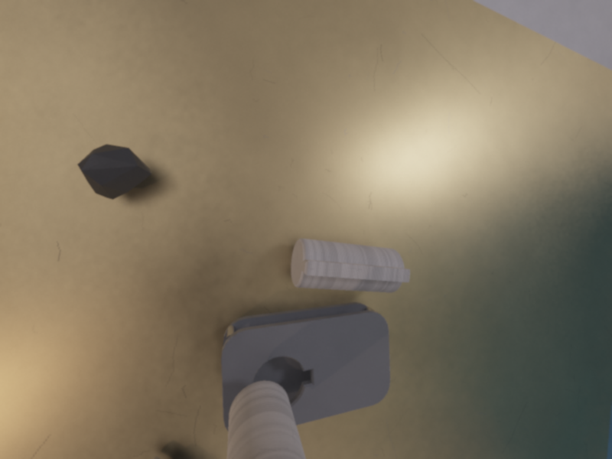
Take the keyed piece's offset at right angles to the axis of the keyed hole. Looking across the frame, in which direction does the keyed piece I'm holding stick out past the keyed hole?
To the left.
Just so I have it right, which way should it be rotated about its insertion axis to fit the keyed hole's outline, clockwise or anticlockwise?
Anticlockwise
